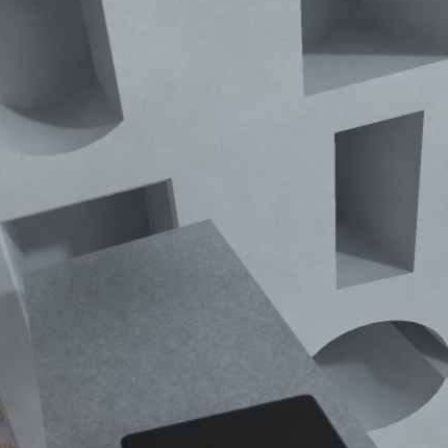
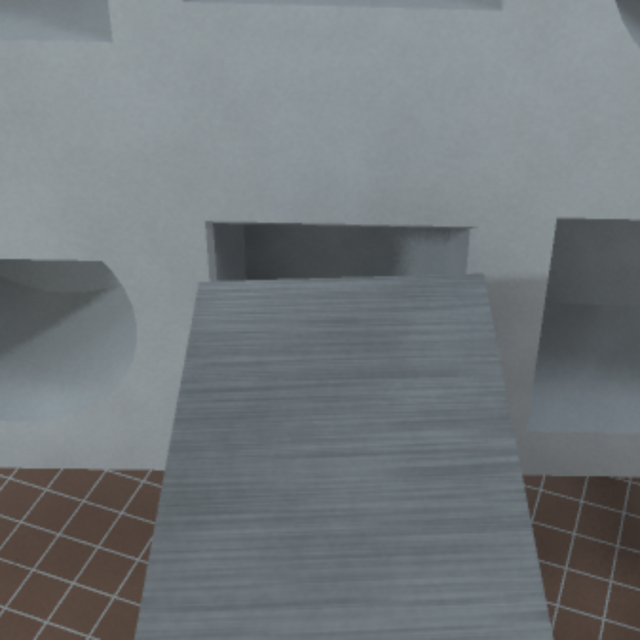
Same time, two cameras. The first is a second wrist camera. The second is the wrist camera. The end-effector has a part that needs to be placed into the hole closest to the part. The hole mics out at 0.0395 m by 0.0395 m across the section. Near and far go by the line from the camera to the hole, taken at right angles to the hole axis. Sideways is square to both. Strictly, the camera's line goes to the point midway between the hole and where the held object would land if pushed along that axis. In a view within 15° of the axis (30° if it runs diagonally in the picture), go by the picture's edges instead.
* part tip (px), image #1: (132, 317)
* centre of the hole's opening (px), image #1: (98, 273)
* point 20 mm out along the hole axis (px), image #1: (114, 325)
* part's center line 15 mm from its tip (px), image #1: (151, 366)
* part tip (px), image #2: (345, 384)
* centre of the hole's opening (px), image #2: (340, 328)
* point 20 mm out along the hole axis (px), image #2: (336, 418)
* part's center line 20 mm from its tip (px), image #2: (346, 489)
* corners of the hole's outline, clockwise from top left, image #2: (212, 226), (470, 232), (454, 418), (225, 414)
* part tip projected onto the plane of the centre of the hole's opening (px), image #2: (348, 307)
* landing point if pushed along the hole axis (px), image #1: (117, 273)
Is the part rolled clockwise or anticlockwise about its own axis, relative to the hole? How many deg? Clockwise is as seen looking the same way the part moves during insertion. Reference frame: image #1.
2° anticlockwise
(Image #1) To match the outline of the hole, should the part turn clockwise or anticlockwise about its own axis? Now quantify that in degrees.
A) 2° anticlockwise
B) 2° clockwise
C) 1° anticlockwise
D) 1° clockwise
B
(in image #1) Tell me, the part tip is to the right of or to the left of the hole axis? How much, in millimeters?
4 mm right
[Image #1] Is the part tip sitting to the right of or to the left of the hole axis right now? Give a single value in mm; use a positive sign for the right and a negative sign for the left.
4
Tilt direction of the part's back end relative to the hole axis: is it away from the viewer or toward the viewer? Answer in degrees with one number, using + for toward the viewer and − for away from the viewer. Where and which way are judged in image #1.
-2
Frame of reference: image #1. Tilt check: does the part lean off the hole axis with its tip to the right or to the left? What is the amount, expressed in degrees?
1° left
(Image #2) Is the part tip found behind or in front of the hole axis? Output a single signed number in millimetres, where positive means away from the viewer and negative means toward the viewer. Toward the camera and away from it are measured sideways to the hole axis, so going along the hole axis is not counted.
-4
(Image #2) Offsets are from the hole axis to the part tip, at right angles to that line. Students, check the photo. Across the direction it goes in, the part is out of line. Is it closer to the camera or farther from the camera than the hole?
Closer
